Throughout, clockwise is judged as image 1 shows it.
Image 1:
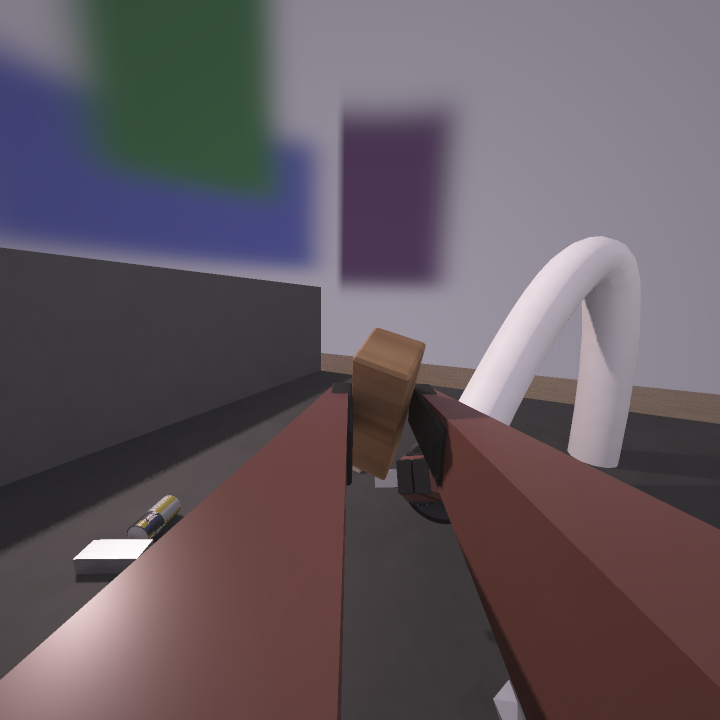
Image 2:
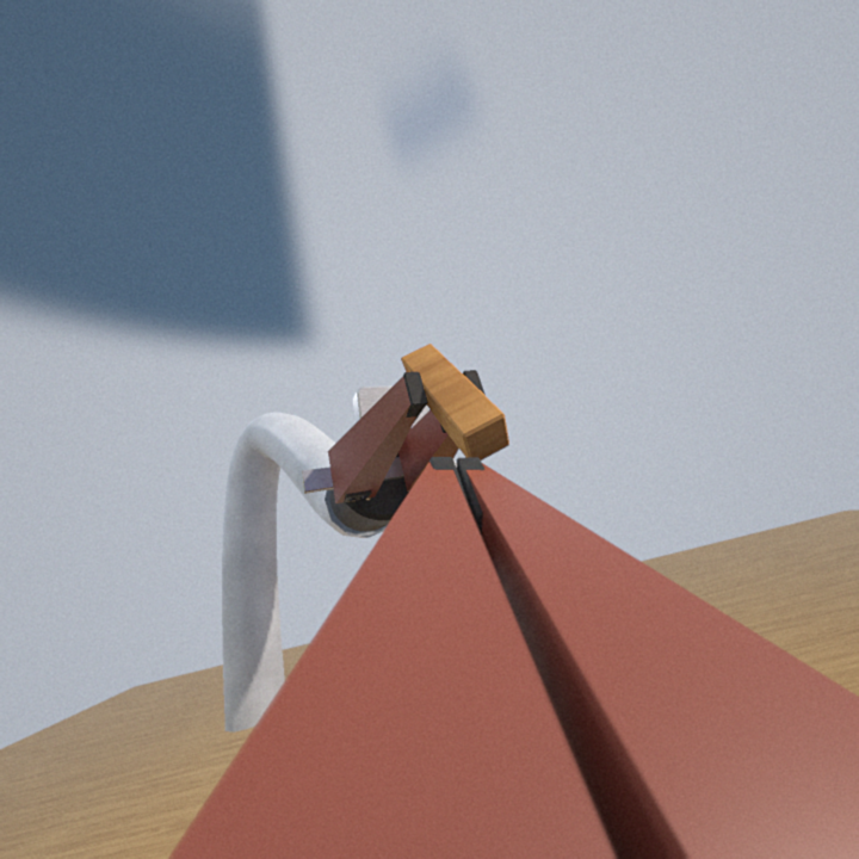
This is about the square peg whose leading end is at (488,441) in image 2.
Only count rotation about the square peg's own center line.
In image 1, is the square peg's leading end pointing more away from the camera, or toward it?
Away
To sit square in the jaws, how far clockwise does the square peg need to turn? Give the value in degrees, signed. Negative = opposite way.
-27
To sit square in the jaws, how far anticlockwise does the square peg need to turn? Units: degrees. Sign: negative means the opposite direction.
+27
